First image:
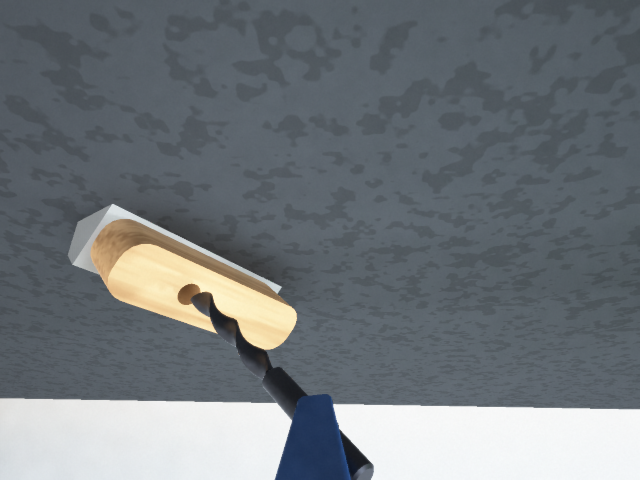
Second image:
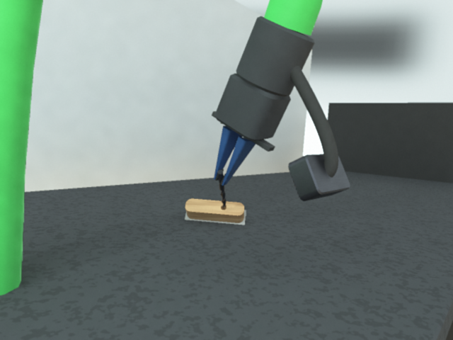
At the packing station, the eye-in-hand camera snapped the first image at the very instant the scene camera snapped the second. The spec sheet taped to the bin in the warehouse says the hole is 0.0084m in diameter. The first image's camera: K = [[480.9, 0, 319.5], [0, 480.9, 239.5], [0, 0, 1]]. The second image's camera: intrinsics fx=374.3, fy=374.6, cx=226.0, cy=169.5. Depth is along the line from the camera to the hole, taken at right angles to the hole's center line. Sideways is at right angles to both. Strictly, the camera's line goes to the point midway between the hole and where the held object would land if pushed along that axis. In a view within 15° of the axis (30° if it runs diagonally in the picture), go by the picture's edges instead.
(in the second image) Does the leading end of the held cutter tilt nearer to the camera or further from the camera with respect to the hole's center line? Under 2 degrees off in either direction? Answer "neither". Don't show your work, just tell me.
neither

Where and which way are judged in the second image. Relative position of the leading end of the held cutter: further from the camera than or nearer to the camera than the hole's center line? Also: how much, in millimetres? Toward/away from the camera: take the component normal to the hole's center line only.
nearer, 3.3 mm

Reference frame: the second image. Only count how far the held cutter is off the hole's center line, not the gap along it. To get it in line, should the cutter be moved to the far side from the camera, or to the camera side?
To the far side from the camera, 3.3 mm.

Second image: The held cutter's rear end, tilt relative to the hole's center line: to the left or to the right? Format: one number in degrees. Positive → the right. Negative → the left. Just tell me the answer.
-1

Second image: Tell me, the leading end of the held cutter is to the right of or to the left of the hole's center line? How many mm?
right, 0.8 mm
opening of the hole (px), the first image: (189, 294)
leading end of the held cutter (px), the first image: (200, 296)
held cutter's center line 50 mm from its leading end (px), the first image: (280, 385)
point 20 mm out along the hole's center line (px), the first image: (213, 323)
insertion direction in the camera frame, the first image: [-0.58, -0.39, 0.71]
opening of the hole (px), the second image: (223, 207)
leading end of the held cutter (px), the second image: (224, 206)
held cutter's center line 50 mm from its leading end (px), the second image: (221, 186)
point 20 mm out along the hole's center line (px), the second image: (223, 200)
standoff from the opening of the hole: 8.0 mm
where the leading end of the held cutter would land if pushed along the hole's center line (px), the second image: (224, 209)
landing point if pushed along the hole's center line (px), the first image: (190, 285)
